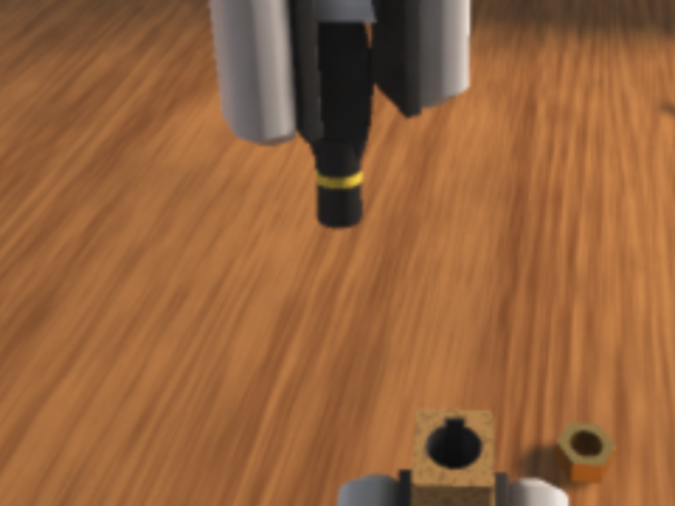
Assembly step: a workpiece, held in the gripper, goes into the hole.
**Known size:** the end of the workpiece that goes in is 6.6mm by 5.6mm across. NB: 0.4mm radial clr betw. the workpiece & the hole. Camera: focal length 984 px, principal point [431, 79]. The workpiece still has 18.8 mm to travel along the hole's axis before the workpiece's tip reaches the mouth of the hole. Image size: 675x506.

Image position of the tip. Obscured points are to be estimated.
[339, 219]
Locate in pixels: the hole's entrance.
[453, 445]
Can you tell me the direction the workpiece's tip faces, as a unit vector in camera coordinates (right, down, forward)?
[-0.01, 0.96, 0.29]
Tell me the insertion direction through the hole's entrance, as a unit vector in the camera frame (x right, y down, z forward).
[0.00, 0.88, 0.48]
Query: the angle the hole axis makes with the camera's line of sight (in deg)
41
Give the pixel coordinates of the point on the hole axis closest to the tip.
[456, 323]
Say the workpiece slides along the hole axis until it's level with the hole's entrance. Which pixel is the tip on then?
[345, 333]
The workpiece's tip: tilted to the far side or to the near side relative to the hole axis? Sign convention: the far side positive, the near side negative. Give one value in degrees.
-11
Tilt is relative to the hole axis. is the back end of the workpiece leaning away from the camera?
yes
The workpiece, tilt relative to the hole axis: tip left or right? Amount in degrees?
1 degree left
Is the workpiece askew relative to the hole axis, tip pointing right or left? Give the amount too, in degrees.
1 degree left
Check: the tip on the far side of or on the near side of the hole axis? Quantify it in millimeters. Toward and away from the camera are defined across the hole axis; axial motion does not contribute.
19.4 mm to the far side
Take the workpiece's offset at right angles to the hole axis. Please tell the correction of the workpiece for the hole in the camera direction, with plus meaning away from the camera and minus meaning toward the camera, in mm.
-19.4 mm
